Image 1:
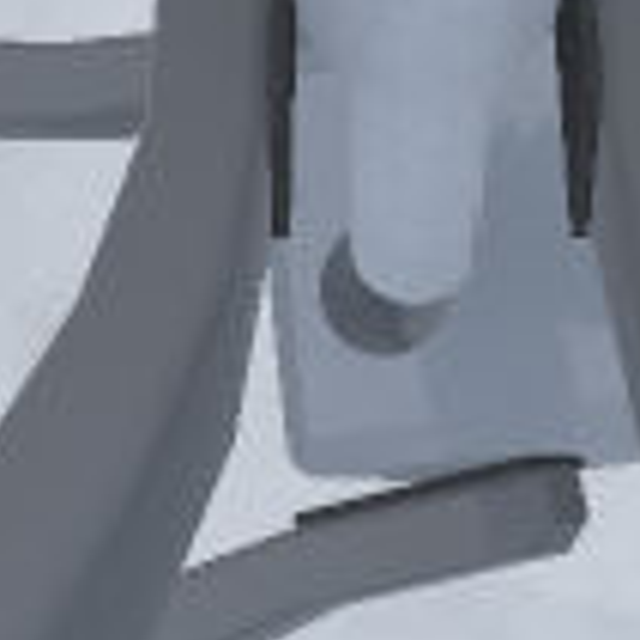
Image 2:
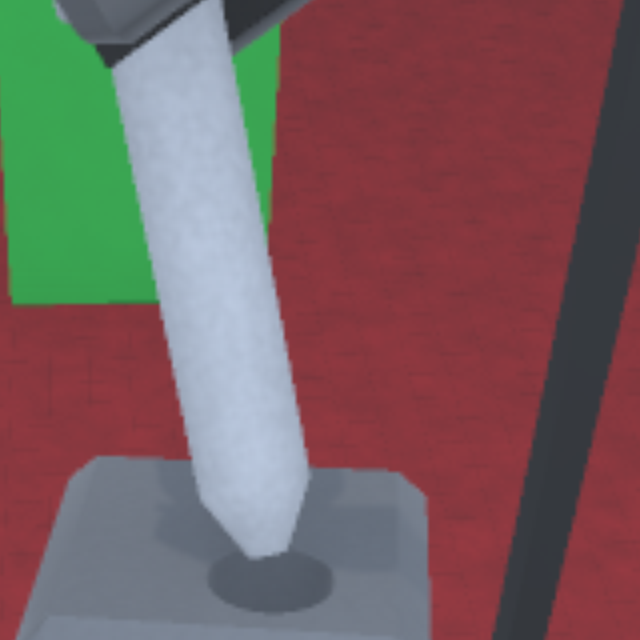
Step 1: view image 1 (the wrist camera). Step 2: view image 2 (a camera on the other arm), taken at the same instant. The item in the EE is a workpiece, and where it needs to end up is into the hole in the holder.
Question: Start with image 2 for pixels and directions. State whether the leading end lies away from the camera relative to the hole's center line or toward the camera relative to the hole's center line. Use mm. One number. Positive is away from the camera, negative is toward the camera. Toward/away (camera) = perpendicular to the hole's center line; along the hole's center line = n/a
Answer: 2.1
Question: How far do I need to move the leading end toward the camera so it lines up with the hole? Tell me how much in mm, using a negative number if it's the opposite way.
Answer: 2.1
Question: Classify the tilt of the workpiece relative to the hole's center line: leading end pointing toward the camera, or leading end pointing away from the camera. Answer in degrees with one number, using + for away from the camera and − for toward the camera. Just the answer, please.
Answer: -22
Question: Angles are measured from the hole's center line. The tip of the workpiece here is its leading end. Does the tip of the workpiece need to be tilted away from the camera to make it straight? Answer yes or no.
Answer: yes
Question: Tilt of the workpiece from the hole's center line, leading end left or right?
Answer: Right
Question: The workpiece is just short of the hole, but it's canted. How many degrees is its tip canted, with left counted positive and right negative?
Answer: -14°
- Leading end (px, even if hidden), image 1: (412, 274)
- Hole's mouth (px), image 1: (384, 286)
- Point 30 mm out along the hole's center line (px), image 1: (176, 233)
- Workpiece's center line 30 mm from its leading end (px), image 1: (424, 28)
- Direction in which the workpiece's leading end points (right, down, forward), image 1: [0.01, 0.44, 0.90]
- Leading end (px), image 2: (267, 553)
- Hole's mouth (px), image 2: (270, 579)
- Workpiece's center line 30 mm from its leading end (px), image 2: (172, 66)
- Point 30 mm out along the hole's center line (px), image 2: (298, 86)
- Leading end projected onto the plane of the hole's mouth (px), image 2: (267, 563)
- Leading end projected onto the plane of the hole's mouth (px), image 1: (416, 275)
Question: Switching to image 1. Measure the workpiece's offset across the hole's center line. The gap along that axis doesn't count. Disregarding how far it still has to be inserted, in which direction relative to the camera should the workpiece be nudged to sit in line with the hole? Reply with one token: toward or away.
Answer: away
